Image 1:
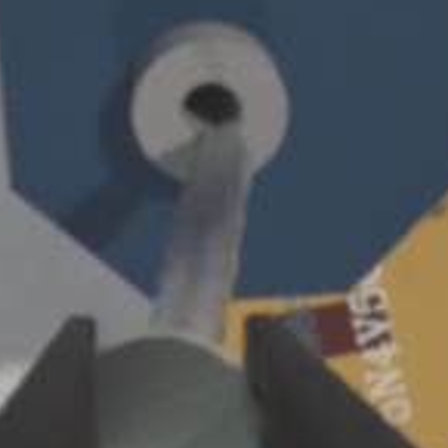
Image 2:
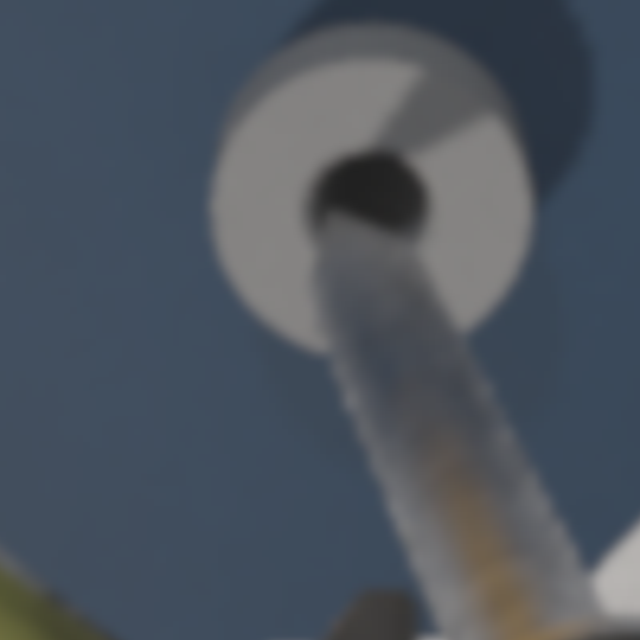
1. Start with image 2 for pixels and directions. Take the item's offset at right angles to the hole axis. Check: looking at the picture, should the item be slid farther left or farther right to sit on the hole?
Farther right

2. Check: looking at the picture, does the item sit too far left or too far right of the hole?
Too far left

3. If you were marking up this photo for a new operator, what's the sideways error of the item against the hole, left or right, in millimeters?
Left, 1.7 mm

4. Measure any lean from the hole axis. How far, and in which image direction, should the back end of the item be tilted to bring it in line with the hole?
11° to the left

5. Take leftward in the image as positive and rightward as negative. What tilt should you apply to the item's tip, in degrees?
-11°

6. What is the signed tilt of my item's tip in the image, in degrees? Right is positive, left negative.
-11°
